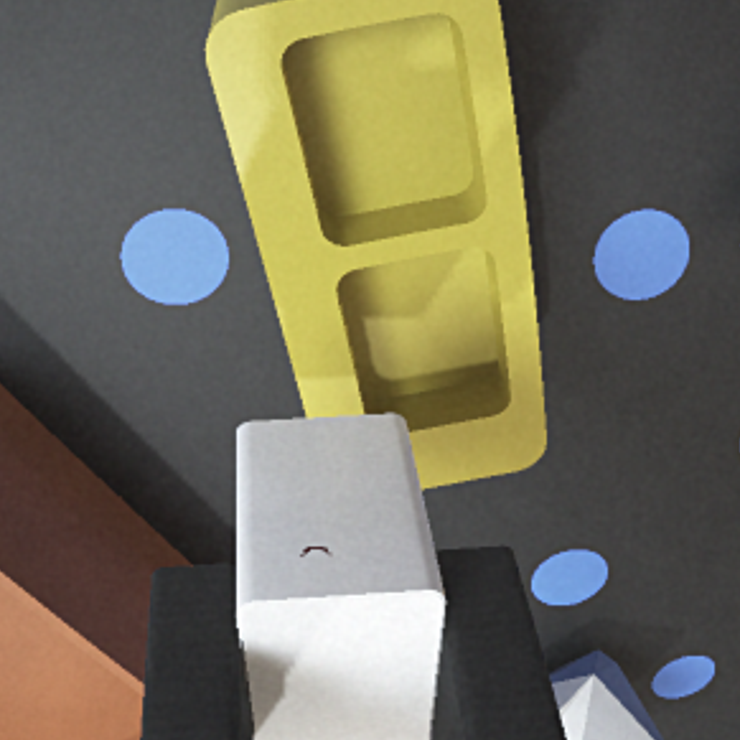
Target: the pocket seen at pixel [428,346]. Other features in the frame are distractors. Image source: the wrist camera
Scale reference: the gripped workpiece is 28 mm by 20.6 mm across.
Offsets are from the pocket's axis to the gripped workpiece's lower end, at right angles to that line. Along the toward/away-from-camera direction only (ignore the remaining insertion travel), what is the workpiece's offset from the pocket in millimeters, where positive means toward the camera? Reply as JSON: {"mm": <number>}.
{"mm": -0.8}

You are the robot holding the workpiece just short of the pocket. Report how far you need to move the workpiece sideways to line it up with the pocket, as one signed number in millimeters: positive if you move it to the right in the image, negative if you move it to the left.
+18.1 mm

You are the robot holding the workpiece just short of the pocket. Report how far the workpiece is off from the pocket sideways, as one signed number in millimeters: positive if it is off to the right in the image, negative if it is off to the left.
-18.1 mm

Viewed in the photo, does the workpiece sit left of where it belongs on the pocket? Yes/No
Yes

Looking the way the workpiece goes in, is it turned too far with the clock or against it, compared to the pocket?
With it

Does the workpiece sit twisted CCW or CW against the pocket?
It sits twisted 10.9° CW.

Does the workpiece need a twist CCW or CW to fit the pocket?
It needs a 10.9° twist CCW.
